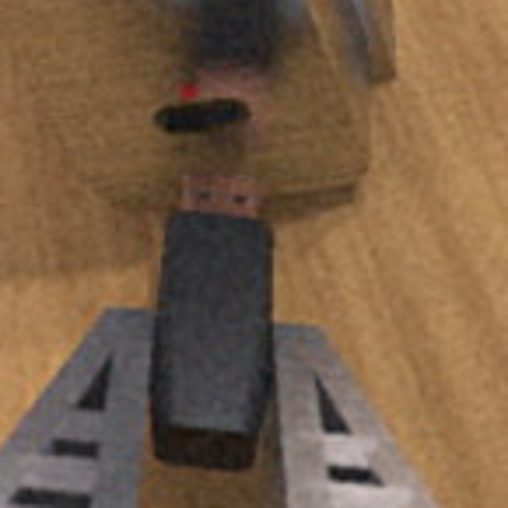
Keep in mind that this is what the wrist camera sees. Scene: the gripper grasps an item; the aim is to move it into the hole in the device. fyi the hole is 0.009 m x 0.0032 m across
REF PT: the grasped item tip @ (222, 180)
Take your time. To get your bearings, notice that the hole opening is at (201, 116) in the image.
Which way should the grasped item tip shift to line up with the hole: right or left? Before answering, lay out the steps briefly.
Tip at (222, 180), hole at (201, 116)
Gap along the axis ≈ 2.7 mm
Pushed straight in, it lands at (224, 158)
Its miss has a component of 26.3 px right
Scale that way ≈ 9.37 px/mm
Offset = 26.3 / 9.37 = 2.8 mm
So: left
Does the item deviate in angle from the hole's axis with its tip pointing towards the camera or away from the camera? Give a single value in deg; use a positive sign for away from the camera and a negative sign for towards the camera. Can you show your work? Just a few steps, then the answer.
If it were straight, the item would be seen about 56° from end-on
It's seen about 49° from end-on
Its tail end leans 56 - 49 = 7° towards the camera, so its tip points away from the camera
So: +7
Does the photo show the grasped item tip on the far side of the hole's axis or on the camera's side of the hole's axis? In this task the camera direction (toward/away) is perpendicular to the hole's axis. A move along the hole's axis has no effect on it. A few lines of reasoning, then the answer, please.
Tip at (222, 180), hole at (201, 116)
Gap along the axis ≈ 2.7 mm
Pushed straight in, it lands at (224, 158)
Its miss has a component of 39.4 px away from the camera
Scale that way ≈ 5.84 px/mm
Offset = 39.4 / 5.84 = 6.7 mm
So: far side
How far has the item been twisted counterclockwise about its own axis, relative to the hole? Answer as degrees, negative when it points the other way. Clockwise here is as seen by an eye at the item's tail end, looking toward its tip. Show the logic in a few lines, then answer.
Across its tip, its midline runs from (184, 176) to (261, 184)
Matched to the hole, that would run from (186, 186) to (259, 174)
So it's rolled about 22° clockwise
So: -22
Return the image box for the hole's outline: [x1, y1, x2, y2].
[160, 102, 243, 129]
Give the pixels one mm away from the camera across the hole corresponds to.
6.0
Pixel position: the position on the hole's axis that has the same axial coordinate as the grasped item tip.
(199, 138)
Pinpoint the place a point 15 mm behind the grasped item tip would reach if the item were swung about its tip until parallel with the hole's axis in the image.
(212, 319)
